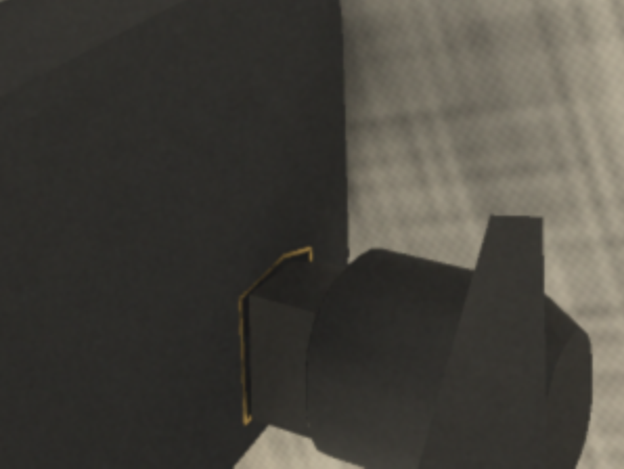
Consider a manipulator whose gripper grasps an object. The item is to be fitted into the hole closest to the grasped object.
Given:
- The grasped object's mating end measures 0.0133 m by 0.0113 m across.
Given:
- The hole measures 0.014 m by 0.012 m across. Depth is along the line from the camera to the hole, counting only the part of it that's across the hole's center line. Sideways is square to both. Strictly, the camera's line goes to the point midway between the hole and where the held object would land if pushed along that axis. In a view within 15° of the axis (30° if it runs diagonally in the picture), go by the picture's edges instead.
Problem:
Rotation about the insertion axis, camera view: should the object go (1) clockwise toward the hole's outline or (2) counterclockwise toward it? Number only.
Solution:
2

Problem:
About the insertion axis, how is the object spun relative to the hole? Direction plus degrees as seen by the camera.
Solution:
CW 6°

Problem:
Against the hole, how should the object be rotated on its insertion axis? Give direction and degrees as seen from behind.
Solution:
Anticlockwise 6°

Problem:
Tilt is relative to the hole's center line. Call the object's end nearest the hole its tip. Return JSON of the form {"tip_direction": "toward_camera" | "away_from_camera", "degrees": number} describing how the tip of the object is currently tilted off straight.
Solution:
{"tip_direction": "away_from_camera", "degrees": 4}
